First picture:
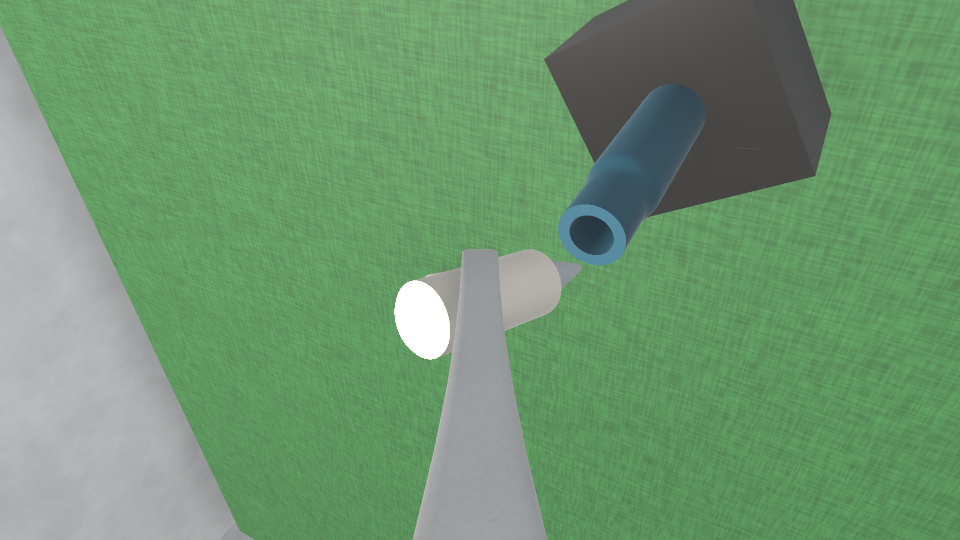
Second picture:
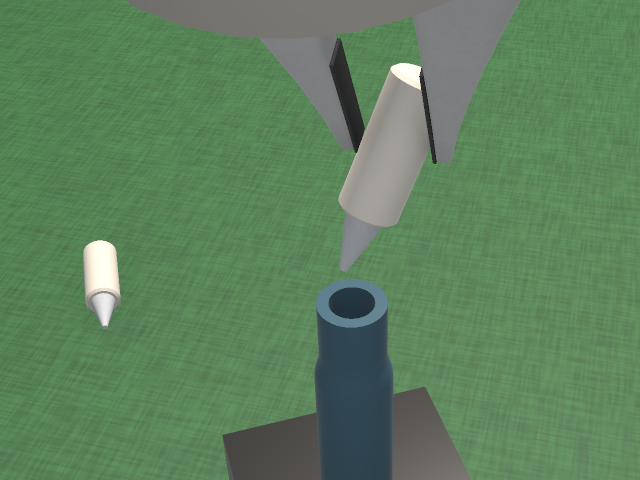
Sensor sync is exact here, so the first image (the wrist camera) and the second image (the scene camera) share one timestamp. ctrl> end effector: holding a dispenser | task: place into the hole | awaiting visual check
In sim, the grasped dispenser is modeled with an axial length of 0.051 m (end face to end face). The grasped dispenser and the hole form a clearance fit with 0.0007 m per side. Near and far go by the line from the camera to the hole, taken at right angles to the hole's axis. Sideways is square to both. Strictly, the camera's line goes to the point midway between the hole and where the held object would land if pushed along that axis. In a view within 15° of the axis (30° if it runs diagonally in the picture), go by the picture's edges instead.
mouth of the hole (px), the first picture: [591, 235]
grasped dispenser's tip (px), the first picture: [577, 267]
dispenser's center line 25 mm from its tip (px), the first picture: [509, 290]
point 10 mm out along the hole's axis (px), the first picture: [576, 257]
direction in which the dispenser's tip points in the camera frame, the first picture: [0.68, -0.19, 0.71]
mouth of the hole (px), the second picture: [351, 302]
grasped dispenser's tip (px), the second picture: [343, 269]
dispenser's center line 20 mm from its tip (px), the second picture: [373, 197]
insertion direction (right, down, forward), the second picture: [0.04, 0.78, 0.62]
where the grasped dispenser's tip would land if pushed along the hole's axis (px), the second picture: [344, 304]
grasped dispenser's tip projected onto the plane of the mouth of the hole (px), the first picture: [594, 242]
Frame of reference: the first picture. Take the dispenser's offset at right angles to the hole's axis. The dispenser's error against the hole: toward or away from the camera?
Away
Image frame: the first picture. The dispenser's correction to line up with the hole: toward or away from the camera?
Toward
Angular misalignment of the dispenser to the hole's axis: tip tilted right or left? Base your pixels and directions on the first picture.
right
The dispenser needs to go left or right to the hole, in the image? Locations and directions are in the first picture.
Left
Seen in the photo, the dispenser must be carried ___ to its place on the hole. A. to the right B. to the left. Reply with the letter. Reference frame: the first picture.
B
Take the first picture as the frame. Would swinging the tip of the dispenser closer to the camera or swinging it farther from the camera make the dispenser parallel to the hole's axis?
closer
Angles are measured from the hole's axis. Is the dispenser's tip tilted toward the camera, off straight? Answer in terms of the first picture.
No.
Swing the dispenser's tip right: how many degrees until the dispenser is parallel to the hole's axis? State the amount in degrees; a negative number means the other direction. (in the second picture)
+22
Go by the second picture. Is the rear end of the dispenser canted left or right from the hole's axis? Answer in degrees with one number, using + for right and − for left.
+22
